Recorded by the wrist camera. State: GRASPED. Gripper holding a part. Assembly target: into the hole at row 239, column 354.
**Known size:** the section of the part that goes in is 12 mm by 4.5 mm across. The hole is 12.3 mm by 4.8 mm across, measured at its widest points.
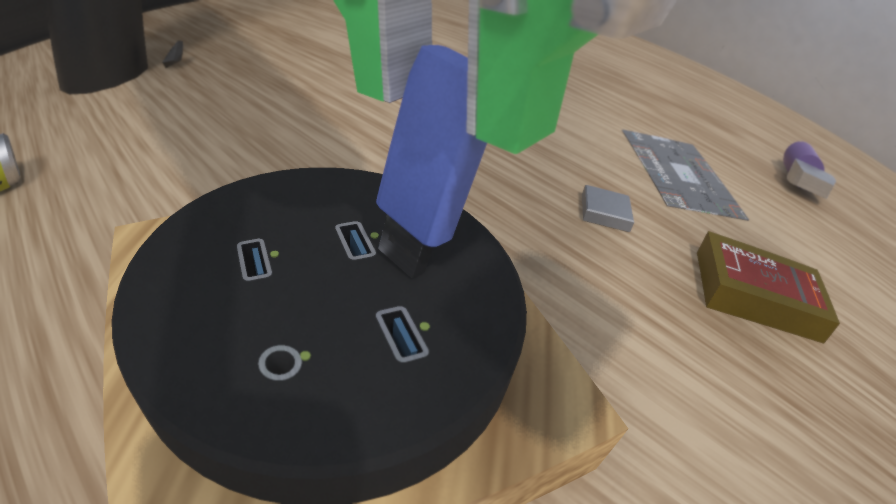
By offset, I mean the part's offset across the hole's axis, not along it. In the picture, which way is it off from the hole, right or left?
right

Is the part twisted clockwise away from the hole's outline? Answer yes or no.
No

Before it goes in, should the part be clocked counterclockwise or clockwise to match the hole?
clockwise

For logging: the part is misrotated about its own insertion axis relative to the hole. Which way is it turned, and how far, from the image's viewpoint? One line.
counterclockwise 22 degrees

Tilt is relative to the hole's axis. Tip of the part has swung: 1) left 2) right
1

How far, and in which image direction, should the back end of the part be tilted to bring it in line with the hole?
9° to the left

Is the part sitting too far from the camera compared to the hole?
No

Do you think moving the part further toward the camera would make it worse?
Yes
